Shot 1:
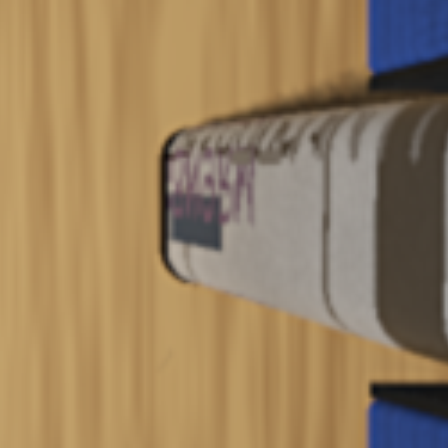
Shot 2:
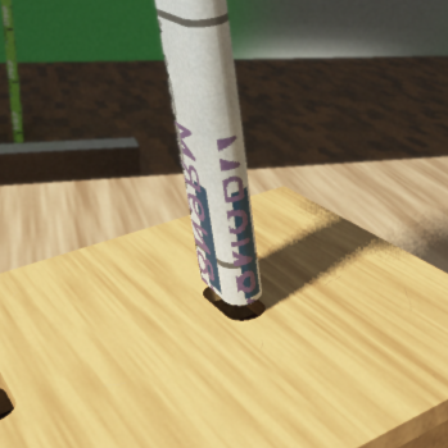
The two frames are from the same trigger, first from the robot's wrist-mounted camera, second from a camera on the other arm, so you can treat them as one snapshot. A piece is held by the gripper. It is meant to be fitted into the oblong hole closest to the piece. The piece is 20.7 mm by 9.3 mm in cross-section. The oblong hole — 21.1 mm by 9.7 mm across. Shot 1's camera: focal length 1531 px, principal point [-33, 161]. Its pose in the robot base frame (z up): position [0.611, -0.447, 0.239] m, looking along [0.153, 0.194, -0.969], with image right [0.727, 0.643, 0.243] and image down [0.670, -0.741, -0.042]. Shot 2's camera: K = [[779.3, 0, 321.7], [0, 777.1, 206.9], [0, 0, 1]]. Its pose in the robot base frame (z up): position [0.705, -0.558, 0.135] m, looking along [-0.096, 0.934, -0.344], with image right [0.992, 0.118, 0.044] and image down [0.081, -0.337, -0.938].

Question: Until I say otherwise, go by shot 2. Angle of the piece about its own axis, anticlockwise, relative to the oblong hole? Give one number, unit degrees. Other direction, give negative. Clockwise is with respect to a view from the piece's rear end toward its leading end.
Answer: -1

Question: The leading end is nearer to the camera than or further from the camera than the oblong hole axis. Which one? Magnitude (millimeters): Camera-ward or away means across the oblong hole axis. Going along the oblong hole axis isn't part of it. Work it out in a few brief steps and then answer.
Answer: Shot 2: leading end at [231, 287], oblong hole at [233, 300]
Shot 1: leading end at [201, 203], oblong hole at [194, 205]
Let g be the gap along the axis, d the offset away from shot 2's camera, and s the offset to the right in shot 2
s ≈ -0.2 mm
In shot 2 it looks 3.1 mm out along the axis: 0.86 g + 0.5 d = 3.1
In shot 1 it looks -0.1 mm across the axis (down is positive): -0.88 d + 0.48 s = -0.1
Solving: g = 3.6 mm, d = 0.0 mm
=> 0.0 mm

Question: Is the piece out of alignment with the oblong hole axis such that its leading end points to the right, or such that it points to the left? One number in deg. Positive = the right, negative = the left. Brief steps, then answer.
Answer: Leading end at [231, 287]
50 mm back along its center line: [202, 88]
If it were straight, that would be at [206, 84]
The difference has a component of 4.4 px to the left
At about 4.76 px/mm, that's 4.4 / 4.76 = 0.9 mm
Its rear end leans asin(0.9 / 50) = 1° that way, so its leading end points to the right
=> 1

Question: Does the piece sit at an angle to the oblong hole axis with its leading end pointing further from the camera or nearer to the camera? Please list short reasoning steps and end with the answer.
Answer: If it were straight, the piece would be seen about 61° from end-on
It's seen about 58° from end-on
Its rear end leans 61 - 58 = 3° nearer to the camera, so its leading end points further from the camera
=> further
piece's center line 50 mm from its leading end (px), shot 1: [321, 216]
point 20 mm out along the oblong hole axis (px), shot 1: [239, 202]
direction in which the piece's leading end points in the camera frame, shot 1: [-0.08, 0.00, 1.00]
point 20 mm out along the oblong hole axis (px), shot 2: [224, 225]
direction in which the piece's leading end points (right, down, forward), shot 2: [0.07, 0.89, 0.46]
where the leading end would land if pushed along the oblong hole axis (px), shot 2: [232, 300]
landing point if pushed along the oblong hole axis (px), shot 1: [194, 204]
